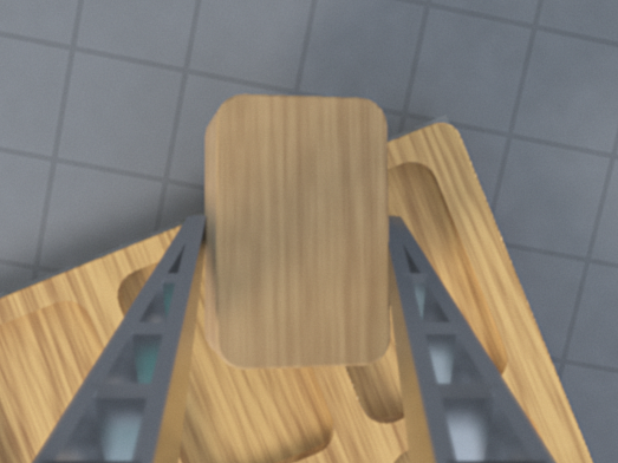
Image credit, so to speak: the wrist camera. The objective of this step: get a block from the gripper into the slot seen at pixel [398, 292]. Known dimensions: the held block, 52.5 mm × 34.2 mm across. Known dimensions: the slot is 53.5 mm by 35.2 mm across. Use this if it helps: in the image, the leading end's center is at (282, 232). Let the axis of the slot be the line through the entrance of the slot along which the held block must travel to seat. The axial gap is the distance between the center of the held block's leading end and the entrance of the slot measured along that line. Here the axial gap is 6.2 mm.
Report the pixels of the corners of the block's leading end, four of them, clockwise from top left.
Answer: (207, 114), (354, 117), (357, 349), (206, 354)
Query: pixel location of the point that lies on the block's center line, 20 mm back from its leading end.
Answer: (302, 229)
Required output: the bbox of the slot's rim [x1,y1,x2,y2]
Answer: [282, 153, 515, 431]
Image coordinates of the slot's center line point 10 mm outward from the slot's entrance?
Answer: (404, 297)
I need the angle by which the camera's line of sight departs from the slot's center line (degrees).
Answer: 9.8°
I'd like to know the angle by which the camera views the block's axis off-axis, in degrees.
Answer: 11.1°
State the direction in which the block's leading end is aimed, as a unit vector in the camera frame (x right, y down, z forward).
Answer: [-0.20, 0.09, 0.97]
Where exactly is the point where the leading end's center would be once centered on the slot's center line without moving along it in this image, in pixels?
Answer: (402, 295)
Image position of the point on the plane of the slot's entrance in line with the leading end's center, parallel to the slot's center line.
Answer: (283, 231)
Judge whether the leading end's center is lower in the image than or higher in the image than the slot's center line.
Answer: higher
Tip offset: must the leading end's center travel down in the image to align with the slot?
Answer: yes
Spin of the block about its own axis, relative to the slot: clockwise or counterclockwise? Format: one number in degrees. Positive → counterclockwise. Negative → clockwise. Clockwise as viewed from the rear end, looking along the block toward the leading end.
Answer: -21.9
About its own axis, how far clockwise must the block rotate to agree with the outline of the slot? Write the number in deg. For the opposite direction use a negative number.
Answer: -21.9
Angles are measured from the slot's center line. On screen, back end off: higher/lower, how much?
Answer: Higher, 4.0°
